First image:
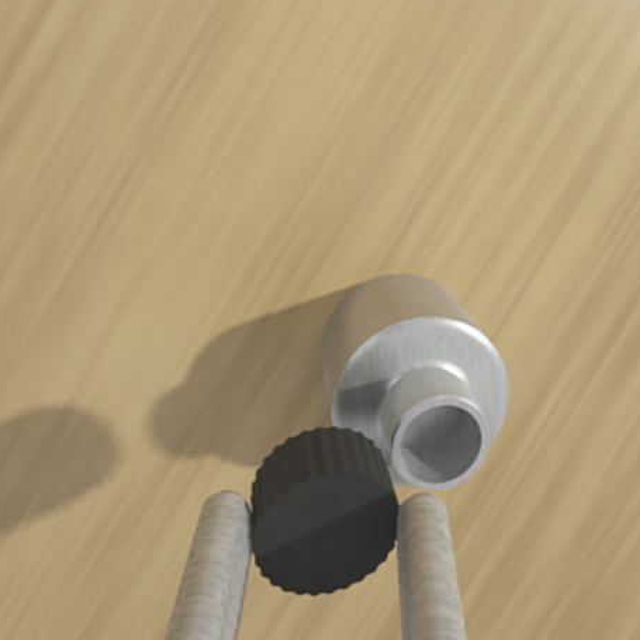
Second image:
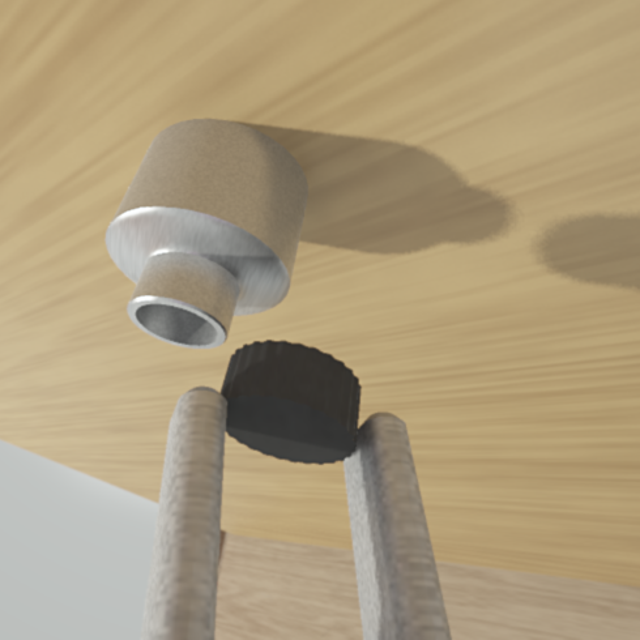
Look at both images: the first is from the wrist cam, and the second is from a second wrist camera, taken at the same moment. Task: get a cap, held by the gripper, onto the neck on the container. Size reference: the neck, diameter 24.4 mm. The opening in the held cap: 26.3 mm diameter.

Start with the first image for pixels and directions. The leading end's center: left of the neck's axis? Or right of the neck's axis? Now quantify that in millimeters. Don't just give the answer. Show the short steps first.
Leading end at (320, 484), neck at (441, 444)
Gap along the axis ≈ 4.2 mm
Pushed straight on, it lands at (318, 470)
Its miss has a component of 125.4 px left
Scale that way ≈ 4.38 px/mm
Offset = 125.4 / 4.38 = 28.6 mm
Answer: Left, 28.6 mm
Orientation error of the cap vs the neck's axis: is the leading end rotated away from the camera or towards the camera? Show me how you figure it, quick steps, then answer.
Leading end at (320, 484)
10 mm back along its center line: (327, 526)
If it were straight, that would be at (325, 522)
The difference has a component of 5.0 px away from the camera
At about 4.32 px/mm, that's 5.0 / 4.32 = 1.2 mm
Its back end leans asin(1.2 / 10) = 7° that way, so its leading end points towards the camera
Answer: Towards
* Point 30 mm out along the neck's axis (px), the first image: (492, 557)
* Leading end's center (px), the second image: (293, 378)
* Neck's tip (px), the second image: (176, 325)
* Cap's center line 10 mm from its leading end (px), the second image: (285, 422)
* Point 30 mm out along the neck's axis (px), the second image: (127, 468)
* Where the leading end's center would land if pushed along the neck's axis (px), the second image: (296, 359)
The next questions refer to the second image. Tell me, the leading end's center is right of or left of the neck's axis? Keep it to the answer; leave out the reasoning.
Right
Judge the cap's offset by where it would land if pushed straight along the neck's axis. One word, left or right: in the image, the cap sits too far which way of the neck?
right
